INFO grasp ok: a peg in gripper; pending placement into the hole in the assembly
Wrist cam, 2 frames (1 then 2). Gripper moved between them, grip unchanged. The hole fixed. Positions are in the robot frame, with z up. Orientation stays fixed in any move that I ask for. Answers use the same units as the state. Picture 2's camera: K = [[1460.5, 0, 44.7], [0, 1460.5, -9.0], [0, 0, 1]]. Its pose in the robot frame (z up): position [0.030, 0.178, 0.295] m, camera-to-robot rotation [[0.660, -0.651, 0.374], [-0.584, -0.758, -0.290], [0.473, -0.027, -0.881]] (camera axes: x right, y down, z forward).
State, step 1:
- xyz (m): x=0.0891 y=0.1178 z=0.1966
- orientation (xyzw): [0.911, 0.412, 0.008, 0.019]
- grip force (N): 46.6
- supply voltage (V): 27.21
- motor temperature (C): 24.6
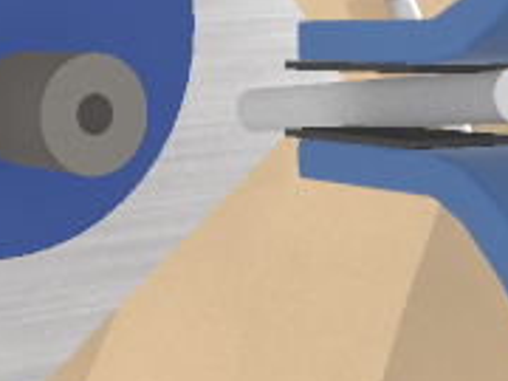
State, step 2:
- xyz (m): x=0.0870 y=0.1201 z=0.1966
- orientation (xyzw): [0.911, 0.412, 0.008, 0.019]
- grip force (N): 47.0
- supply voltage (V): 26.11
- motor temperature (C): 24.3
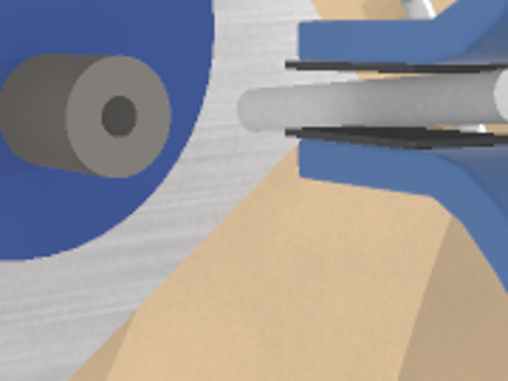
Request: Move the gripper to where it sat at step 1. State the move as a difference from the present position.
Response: x=0.0021 y=-0.0023 z=0.0000
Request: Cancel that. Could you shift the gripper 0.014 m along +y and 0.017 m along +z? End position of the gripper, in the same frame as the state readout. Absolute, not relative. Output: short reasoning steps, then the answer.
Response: Now at x=0.0870 y=0.1201 z=0.1966
Move by x=0.0000 y=0.0140 z=0.0170
x: 0.0870 + 0.0000 = 0.0870
y: 0.1201 + 0.0140 = 0.1341
z: 0.1966 + 0.0170 = 0.2136
So: x=0.0870 y=0.1341 z=0.2136
